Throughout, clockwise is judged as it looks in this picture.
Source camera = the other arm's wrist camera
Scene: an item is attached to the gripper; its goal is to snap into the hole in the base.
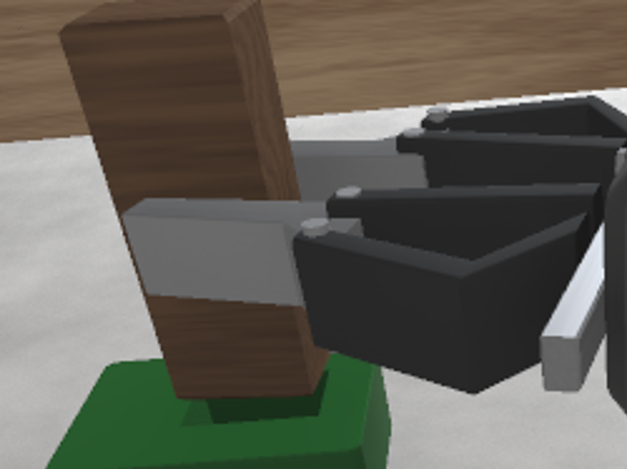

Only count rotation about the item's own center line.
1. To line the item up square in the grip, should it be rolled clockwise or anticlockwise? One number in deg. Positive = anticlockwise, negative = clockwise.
-11
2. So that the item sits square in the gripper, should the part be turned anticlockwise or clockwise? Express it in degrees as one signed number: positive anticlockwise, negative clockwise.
-11
